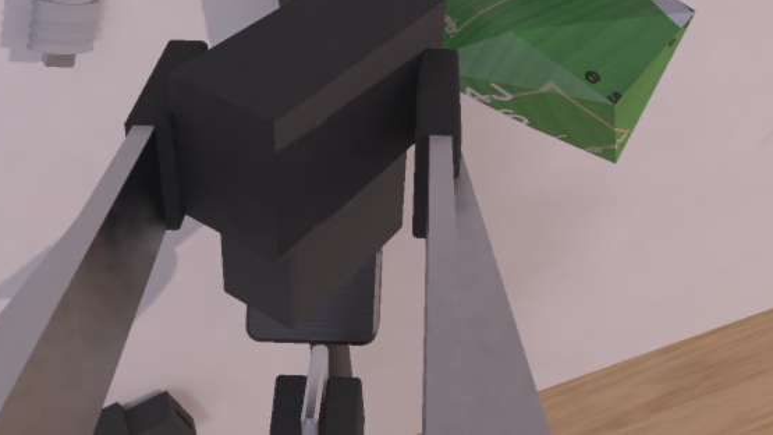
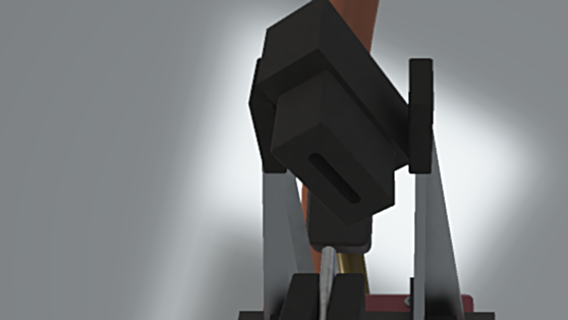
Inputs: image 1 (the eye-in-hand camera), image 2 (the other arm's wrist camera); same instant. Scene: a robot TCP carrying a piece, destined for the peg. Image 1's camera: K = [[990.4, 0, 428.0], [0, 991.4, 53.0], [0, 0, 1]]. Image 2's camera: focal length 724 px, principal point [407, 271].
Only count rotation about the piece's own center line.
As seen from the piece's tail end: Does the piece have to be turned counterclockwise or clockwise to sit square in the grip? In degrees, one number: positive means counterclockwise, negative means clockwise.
32
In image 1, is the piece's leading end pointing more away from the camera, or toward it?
Away
